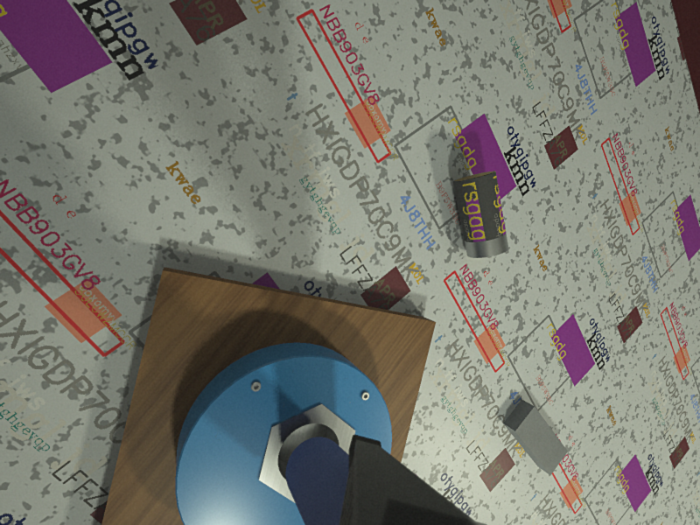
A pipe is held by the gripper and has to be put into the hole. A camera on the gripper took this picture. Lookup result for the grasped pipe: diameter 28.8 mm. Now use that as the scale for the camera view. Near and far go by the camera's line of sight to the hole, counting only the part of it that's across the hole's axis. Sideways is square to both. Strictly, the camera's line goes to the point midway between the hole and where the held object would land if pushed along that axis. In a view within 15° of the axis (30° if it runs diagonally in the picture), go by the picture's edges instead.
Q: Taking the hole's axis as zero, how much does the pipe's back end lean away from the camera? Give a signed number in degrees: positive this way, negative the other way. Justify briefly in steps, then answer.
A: If it were straight, the pipe would be seen about 39° from end-on
It's seen about 21° from end-on
Its back end leans 39 - 21 = 18° towards the camera, so its tip points away from the camera
=> -18

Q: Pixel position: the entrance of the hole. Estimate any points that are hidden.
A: [309, 454]

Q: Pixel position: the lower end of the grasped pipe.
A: [316, 470]

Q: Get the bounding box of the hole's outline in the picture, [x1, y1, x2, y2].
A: [277, 423, 339, 484]

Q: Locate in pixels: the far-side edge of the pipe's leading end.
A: [331, 497]

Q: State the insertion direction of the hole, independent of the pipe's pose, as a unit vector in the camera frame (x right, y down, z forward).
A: [-0.39, -0.11, 0.92]

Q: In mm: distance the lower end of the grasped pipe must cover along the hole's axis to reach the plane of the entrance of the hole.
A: 13.1 mm

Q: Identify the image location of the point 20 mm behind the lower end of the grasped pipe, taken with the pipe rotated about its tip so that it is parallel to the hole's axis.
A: [331, 498]

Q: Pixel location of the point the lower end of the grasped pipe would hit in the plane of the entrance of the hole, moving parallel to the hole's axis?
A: [308, 454]
